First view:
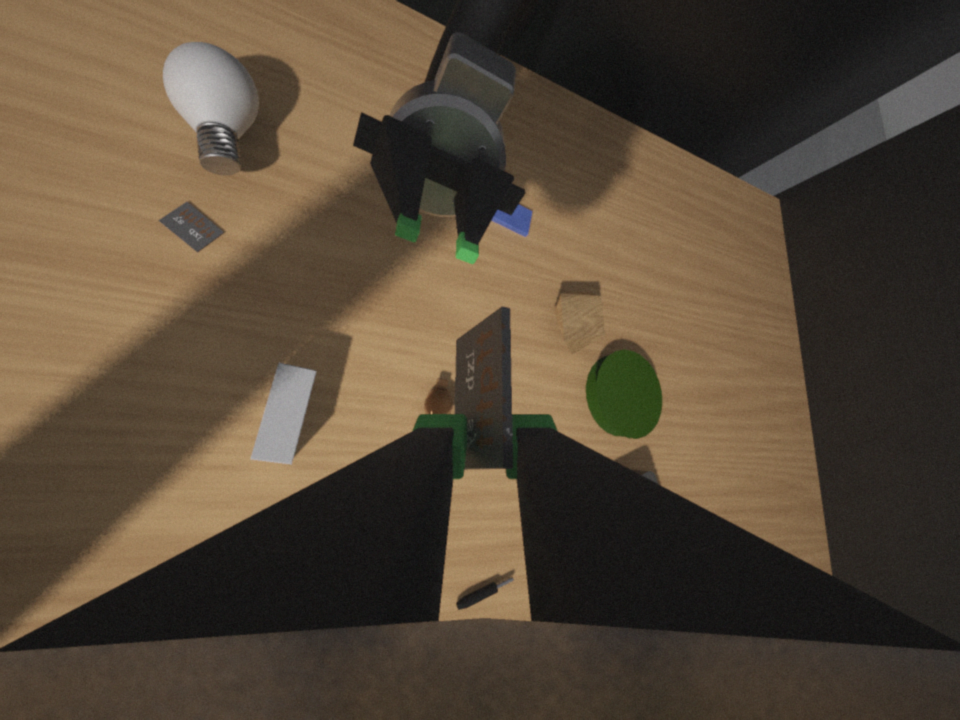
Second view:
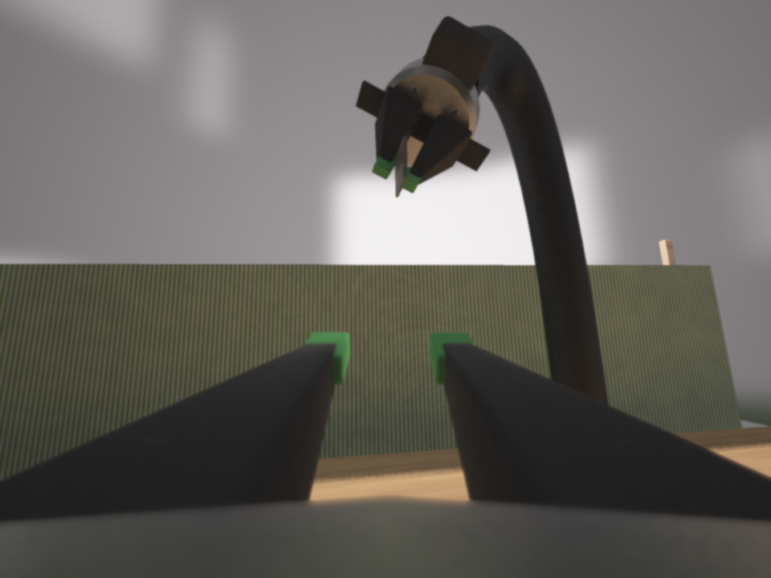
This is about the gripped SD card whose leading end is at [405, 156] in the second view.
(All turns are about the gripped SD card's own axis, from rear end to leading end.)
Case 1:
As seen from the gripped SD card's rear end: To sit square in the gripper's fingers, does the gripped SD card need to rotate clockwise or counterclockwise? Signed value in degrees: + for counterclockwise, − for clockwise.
+26.5
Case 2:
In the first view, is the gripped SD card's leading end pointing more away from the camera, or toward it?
away
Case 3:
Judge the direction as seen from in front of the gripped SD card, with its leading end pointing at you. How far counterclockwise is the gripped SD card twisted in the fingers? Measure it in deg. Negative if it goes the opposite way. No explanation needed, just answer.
+26.5
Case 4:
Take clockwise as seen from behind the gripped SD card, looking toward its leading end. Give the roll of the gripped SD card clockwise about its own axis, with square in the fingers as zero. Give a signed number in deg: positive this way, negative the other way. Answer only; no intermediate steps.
+26.5
